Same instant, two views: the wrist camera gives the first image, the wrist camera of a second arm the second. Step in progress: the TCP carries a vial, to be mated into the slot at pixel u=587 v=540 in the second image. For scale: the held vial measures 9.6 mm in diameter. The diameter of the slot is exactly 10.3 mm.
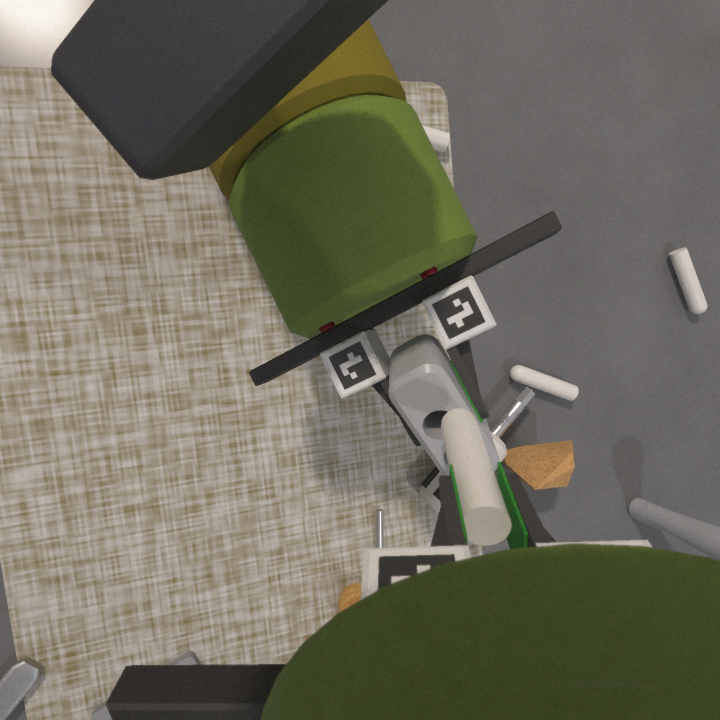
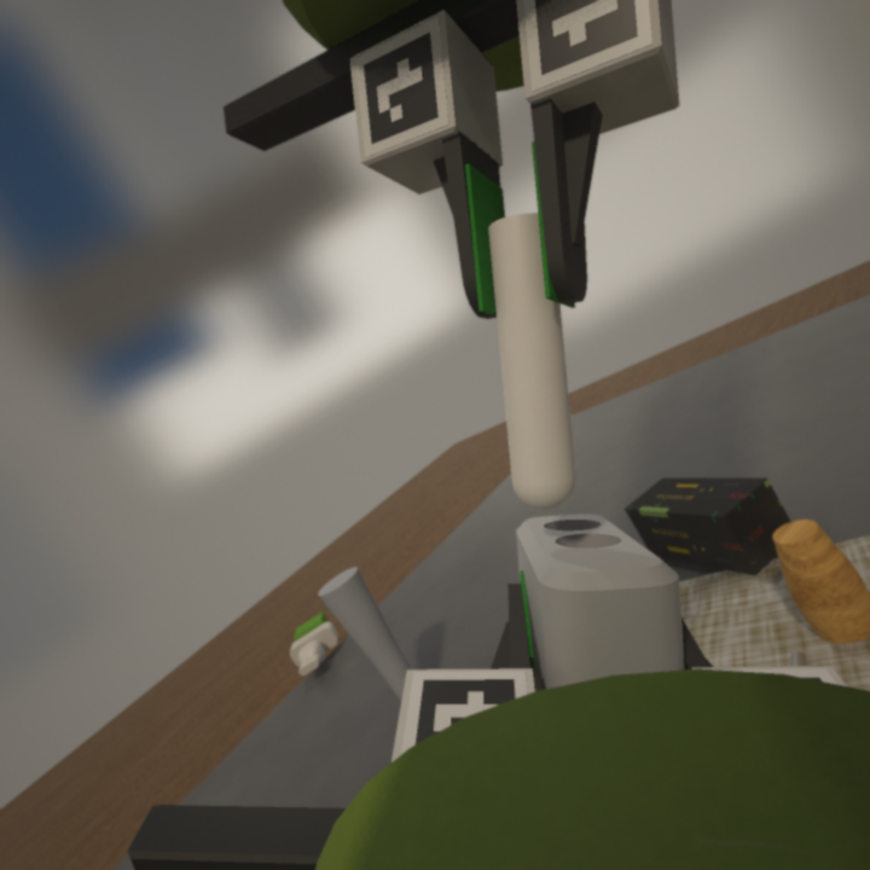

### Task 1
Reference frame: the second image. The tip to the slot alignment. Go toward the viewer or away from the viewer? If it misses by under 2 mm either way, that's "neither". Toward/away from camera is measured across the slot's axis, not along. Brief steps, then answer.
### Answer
The second image: tip at [546, 509], slot at [587, 540]
The first image: tip at [456, 417], slot at [439, 425]
Let g be the gap along the axis, d the offset away from the second image's camera, and s the offset to the right in the second image
s ≈ -6.0 mm
In the second image it looks 4.8 mm out along the axis: 0.97 g + 0.22 d + 0.01 s = 4.8
In the first image it looks -1.5 mm out along the axis: 0.52 g + 0.83 d + 0.18 s = -1.5
Solving: g = 6.0 mm, d = -4.2 mm
=> away
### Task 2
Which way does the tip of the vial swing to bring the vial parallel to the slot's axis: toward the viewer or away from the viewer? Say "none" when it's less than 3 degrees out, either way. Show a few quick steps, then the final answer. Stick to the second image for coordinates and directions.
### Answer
If it were straight, the vial would be seen about 80° from end-on
It's seen about 79° from end-on
Its back end leans 80 - 79 = 1° toward the viewer, so its tip points away from the viewer
=> none
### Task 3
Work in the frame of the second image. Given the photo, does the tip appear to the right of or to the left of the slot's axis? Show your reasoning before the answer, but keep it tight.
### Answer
Tip at [546, 509], slot at [587, 540]
Gap along the axis ≈ 6.0 mm
Pushed straight in, it lands at [549, 547]
Its miss has a component of 39.0 px to the left
Scale that way ≈ 6.52 px/mm
Offset = 39.0 / 6.52 = 6.0 mm
=> left
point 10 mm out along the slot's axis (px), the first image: [442, 444]
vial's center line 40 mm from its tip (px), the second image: [522, 248]
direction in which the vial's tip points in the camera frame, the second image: [0.10, 0.99, 0.04]
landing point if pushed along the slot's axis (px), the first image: [454, 407]
